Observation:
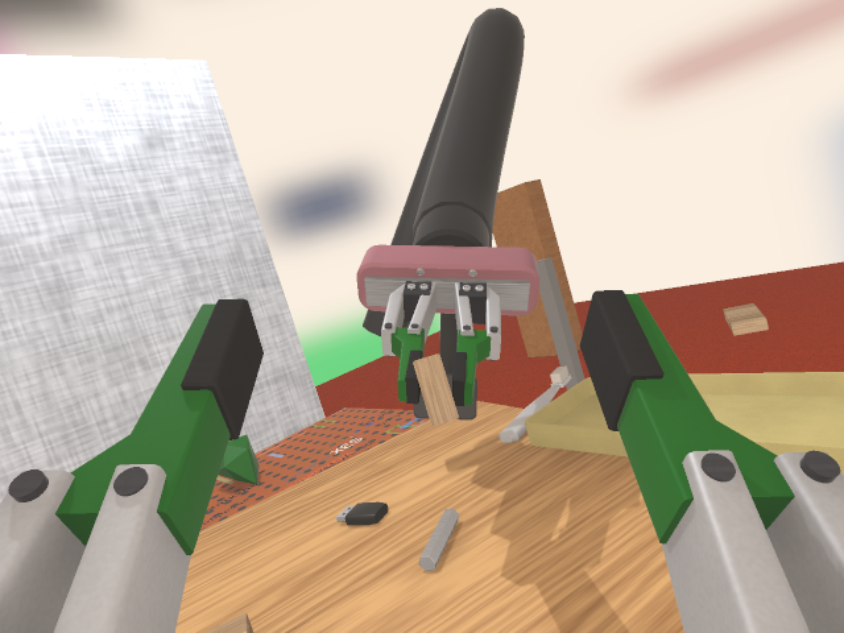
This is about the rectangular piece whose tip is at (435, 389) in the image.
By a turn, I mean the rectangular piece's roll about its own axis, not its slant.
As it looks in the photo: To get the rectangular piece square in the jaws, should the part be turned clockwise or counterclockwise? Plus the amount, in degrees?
19 deg clockwise

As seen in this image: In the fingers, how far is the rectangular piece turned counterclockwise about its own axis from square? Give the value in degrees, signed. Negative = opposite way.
19

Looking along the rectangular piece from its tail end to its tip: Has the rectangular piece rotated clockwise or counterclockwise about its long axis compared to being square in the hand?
clockwise
